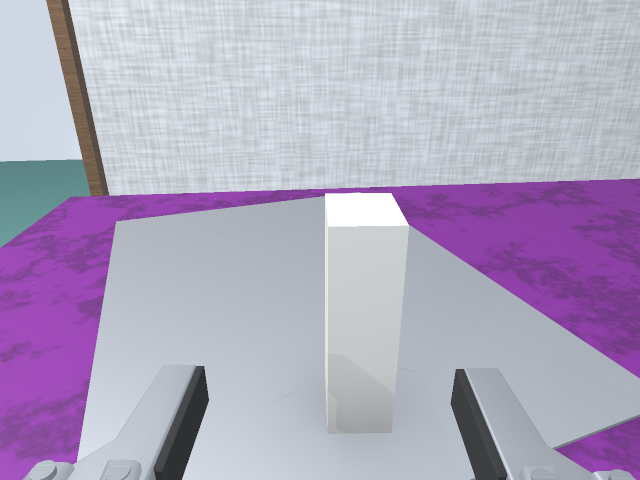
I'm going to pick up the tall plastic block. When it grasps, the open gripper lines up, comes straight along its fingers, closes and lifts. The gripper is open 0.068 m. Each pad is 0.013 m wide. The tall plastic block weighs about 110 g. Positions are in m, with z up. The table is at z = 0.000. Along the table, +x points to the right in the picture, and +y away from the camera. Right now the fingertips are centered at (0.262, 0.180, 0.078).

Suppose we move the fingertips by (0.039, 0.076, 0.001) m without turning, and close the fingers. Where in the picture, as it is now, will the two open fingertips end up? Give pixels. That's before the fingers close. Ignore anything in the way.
(338, 257) and (495, 258)

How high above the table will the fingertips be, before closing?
0.079 m

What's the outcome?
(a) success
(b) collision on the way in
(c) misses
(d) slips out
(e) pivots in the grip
b

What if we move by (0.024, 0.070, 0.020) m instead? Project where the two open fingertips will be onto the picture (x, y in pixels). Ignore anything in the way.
(301, 223) and (469, 224)

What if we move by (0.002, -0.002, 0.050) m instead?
(190, 216) and (492, 217)

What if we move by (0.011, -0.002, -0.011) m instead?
(249, 418) and (490, 421)

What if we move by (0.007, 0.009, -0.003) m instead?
(240, 369) and (467, 372)

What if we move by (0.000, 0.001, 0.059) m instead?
(180, 177) and (482, 177)

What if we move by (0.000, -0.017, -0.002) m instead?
(191, 440) and (471, 444)

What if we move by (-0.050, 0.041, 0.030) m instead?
(77, 227) and (278, 228)

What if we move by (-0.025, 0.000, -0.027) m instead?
(135, 453) and (359, 456)
